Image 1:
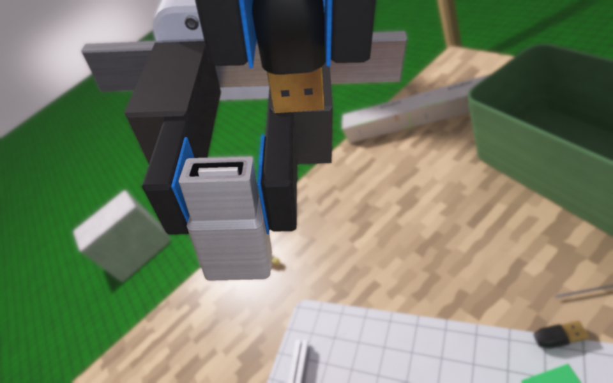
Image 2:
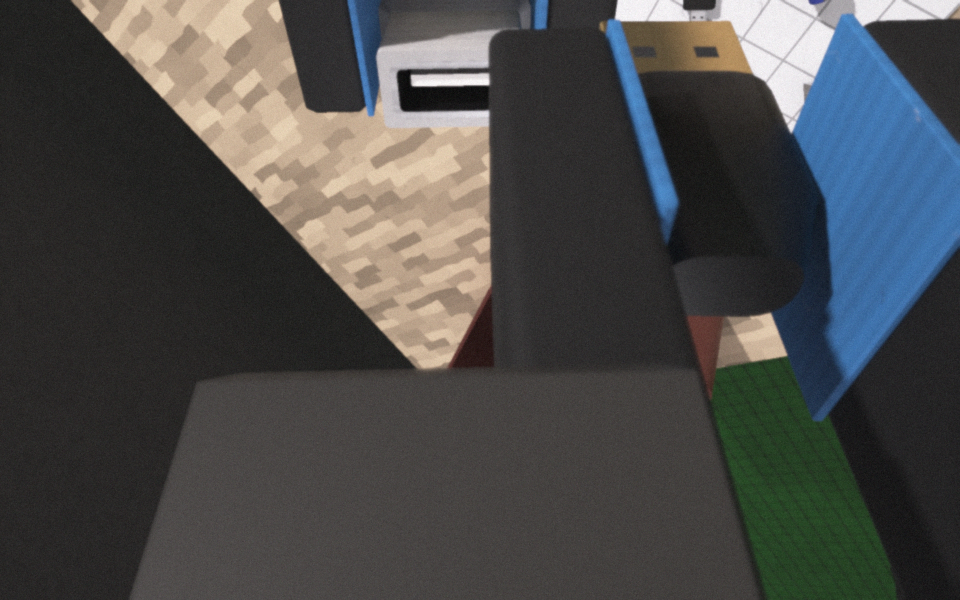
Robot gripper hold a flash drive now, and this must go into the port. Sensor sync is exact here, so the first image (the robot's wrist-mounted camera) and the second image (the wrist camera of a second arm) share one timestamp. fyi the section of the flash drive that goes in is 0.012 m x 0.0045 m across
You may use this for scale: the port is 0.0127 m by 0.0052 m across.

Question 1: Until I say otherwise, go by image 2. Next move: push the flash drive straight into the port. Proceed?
No. Tilt the flash drive's tail end 4 deg to the right and 7 deg nearer to the camera, pivoting on its tip. Move the flash drive 22.1 mm to the left and 4.3 mm further from the camera. Then slide it straight in.
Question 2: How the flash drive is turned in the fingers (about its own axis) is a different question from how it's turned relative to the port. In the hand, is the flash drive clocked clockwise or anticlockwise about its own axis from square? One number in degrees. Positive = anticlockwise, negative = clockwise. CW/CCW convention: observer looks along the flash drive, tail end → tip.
0
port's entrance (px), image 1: [216, 169]
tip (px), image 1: [299, 106]
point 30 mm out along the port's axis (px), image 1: [188, 49]
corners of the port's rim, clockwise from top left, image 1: [192, 163], [244, 161], [241, 175], [188, 177]
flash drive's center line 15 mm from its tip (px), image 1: [292, 50]
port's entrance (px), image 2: [452, 90]
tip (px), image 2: [660, 42]
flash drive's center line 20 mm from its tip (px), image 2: [698, 180]
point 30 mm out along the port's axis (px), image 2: [441, 245]
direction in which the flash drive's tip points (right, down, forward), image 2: [0.04, -0.77, 0.64]
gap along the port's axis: 11.2 mm
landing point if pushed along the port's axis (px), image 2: [639, 3]
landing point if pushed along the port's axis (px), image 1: [301, 144]
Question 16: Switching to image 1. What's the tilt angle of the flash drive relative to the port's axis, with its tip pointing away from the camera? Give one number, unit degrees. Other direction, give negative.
8
